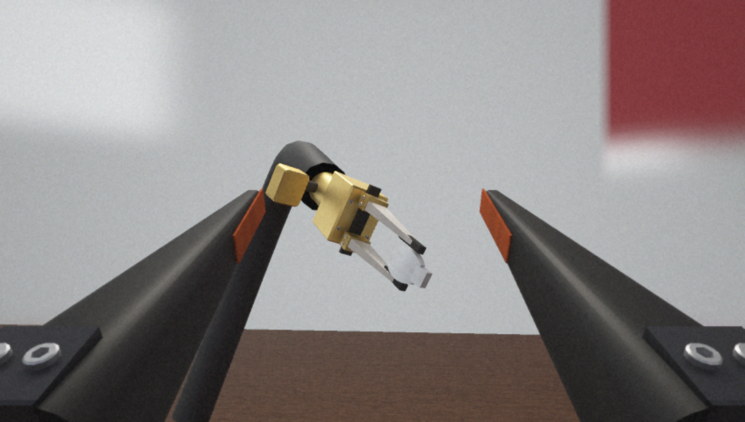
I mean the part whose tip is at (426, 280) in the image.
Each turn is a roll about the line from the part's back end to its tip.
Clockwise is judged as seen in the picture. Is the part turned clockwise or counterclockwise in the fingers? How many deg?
0.0 degrees
